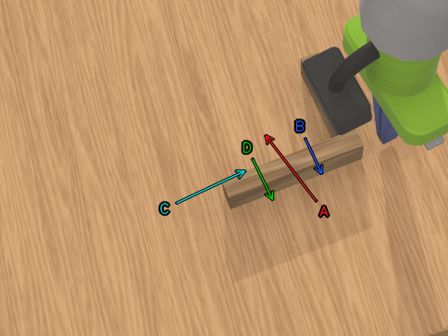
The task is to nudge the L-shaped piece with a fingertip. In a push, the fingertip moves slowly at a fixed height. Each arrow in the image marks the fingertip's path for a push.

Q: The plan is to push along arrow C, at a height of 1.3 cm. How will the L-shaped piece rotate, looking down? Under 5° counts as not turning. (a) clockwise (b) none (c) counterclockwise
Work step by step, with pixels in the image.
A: The push goes from [176, 203] to [244, 171].
In the image, it goes mostly right.
The center of mass is at [307, 141].
The push's line passes through the center of mass.
Pushing right, through the center of mass, slides it with almost no turn.
Answer: b
